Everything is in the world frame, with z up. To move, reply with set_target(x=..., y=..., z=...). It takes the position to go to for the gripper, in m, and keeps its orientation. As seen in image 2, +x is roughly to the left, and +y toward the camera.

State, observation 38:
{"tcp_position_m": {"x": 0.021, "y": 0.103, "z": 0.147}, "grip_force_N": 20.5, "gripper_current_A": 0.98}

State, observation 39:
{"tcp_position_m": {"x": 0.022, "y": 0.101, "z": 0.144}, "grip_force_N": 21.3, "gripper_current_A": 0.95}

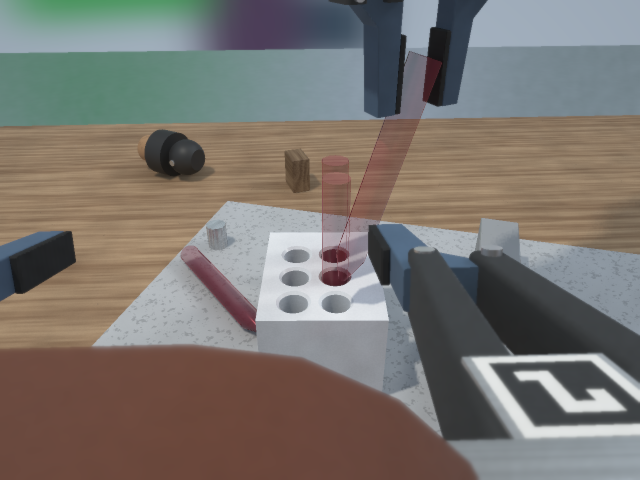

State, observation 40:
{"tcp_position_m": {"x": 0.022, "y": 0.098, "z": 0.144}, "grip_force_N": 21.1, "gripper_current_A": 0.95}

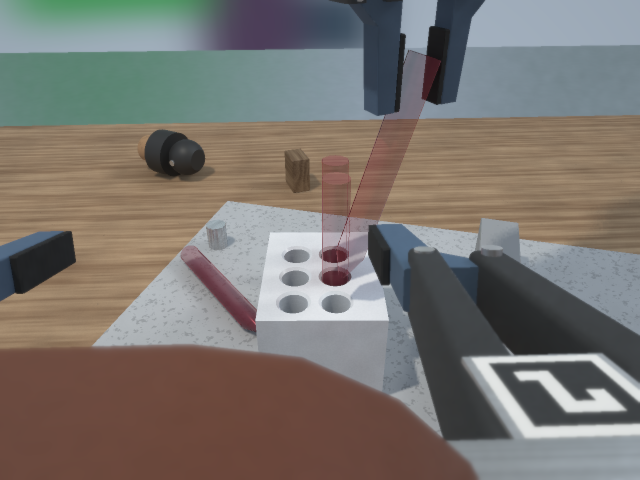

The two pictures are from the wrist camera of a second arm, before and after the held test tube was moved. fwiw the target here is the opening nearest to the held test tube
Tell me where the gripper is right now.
{"x": 0.022, "y": 0.098, "z": 0.144}

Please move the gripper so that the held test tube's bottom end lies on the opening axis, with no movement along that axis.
set_target(x=0.025, y=0.099, z=0.144)

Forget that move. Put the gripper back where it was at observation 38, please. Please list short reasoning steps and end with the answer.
Now at {"x": 0.022, "y": 0.098, "z": 0.144}
Move by {"x": -0.001, "y": 0.005, "z": 0.003}
x: 0.022 - 0.001 = 0.021
y: 0.098 + 0.005 = 0.103
z: 0.144 + 0.003 = 0.147
Answer: set_target(x=0.021, y=0.103, z=0.147)

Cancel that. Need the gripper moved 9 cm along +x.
set_target(x=0.112, y=0.098, z=0.144)
